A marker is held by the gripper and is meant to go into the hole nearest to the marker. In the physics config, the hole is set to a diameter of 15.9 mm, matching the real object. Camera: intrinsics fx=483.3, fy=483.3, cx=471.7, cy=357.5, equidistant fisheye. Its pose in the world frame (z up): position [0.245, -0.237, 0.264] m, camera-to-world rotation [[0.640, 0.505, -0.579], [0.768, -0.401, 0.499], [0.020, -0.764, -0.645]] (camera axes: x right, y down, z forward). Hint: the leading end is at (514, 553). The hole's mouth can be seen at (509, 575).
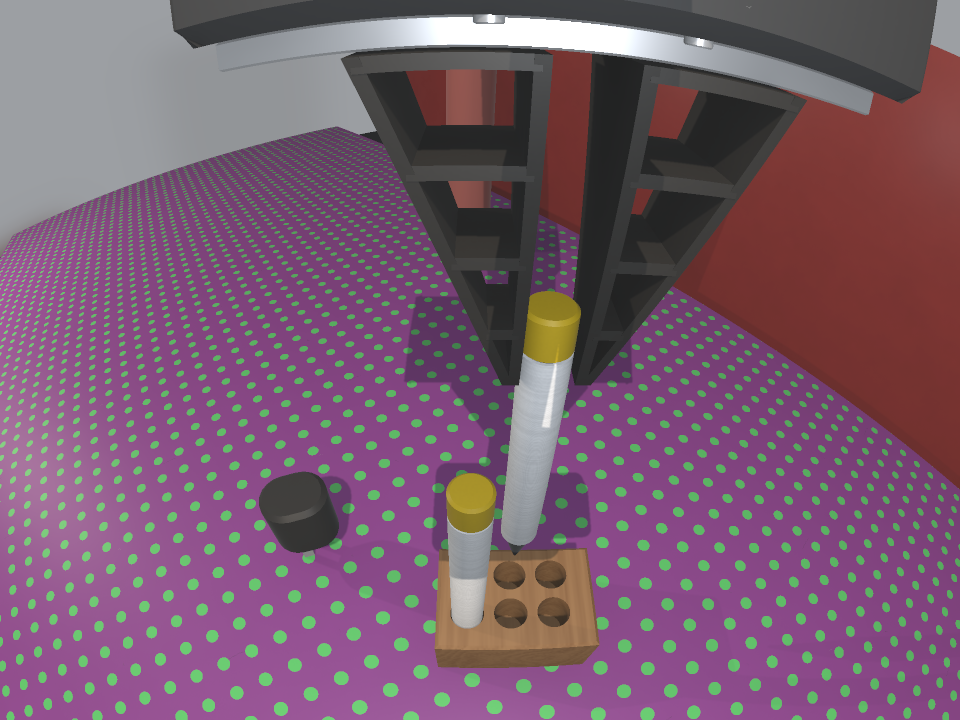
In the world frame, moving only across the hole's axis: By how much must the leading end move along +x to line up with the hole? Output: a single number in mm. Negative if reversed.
-1.2
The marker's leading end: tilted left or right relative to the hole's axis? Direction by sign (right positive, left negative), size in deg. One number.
+1
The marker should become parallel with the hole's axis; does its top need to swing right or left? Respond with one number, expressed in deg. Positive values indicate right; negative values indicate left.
+1
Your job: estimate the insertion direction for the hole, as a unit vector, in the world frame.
[0.00, 0.00, -1.00]
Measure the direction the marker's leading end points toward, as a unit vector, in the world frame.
[0.00, 0.02, -1.00]
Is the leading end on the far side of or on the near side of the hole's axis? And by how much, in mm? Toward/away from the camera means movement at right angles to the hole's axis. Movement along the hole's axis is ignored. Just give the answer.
Near side, 1.5 mm
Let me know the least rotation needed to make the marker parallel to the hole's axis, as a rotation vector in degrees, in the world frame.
[-1, 0, 0]
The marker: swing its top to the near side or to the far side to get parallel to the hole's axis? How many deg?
Far side, 1 degree
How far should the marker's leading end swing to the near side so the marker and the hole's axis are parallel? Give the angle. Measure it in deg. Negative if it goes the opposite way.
+1
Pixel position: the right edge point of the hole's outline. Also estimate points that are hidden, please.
(525, 578)
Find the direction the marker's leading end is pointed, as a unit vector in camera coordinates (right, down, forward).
[0.00, 0.76, 0.65]
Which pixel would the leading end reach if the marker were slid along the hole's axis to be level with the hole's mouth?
(509, 578)
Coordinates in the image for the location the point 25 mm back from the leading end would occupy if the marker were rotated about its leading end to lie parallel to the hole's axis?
(520, 526)
